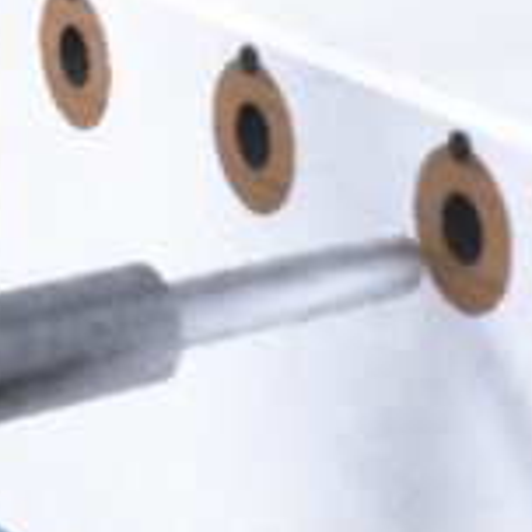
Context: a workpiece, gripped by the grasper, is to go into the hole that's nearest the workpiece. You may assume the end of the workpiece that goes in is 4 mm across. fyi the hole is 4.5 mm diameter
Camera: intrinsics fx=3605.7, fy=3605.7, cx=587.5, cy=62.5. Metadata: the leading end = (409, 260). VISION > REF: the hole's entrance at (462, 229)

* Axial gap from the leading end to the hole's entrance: 2.1 mm
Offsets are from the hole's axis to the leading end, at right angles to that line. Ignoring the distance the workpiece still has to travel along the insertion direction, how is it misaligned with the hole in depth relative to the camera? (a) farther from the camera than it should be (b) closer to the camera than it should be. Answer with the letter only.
a
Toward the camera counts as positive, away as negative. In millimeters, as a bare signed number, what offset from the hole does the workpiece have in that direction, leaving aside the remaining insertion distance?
-3.1
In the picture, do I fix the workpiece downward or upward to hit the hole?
Fix it upward in the picture.
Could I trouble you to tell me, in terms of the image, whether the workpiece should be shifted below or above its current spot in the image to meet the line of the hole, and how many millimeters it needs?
Above, 1.1 mm
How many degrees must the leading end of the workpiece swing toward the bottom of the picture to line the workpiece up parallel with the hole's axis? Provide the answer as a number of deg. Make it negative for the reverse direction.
1
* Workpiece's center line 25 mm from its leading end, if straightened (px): (27, 342)
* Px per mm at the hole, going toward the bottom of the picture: 17.2
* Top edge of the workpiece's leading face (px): (404, 237)
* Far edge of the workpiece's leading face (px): (396, 263)
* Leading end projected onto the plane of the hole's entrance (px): (439, 254)
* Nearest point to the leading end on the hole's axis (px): (432, 235)
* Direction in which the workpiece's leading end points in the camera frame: [0.78, -0.16, 0.61]
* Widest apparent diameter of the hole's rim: 78 px
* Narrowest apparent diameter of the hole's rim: 42 px
